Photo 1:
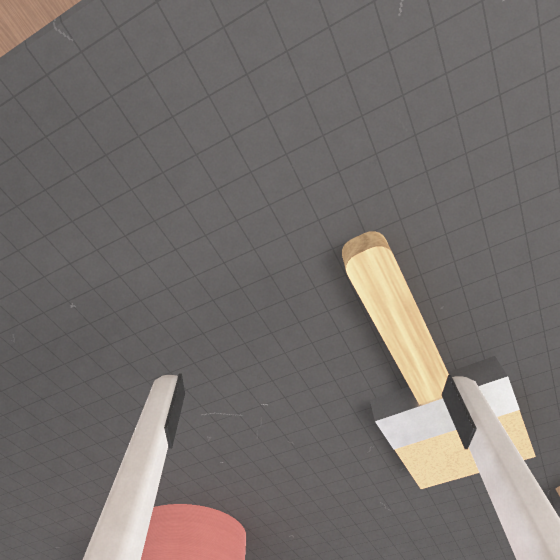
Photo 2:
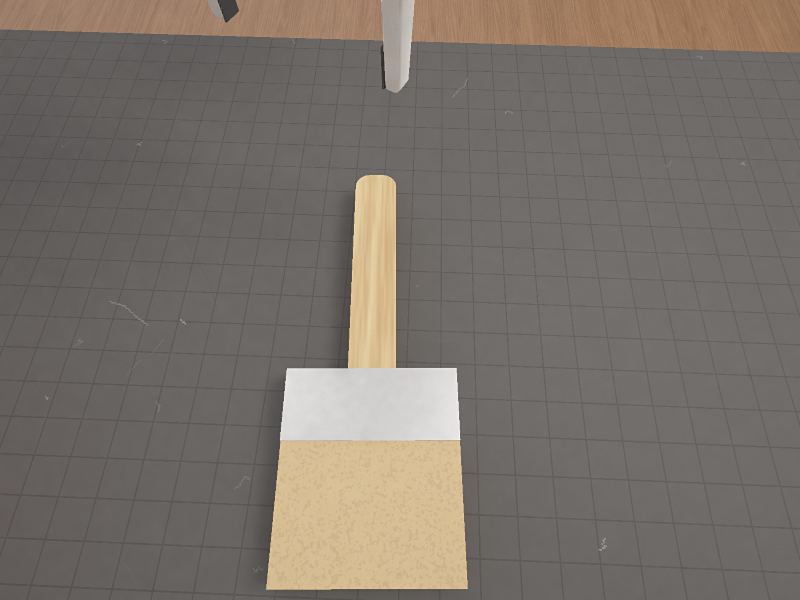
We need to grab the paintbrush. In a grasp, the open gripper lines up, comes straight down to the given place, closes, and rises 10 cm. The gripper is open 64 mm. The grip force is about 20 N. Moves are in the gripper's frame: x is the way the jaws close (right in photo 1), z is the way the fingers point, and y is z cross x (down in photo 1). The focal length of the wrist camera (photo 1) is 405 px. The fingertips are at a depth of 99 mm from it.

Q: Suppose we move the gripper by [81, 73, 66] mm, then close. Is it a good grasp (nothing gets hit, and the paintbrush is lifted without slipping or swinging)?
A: Yes

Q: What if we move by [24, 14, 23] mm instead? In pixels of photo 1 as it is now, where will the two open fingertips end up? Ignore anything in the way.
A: [280, 359] and [485, 360]

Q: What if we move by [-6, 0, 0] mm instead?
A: [160, 383] and [421, 384]

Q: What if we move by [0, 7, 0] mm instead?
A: [187, 403] and [437, 404]

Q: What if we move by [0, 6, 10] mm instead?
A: [192, 371] and [426, 372]

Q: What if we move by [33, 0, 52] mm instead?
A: [305, 271] and [485, 272]

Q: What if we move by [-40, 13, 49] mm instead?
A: [104, 304] and [281, 306]

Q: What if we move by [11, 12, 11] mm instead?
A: [234, 383] and [458, 384]

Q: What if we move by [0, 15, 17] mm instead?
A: [200, 373] and [412, 374]
